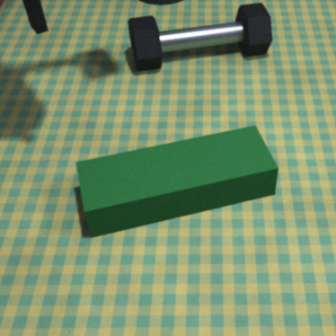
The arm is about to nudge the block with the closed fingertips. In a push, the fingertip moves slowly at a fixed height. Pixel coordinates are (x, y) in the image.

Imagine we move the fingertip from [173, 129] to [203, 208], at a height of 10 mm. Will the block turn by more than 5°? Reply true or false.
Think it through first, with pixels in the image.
In the image, it goes mostly down.
The center of mass is at [177, 178]. Projected to the push's height, it's at [178, 184].
The push's line passes right of the center of mass.
Pushing down, right of the center of mass, turns it clockwise.
Answer: true
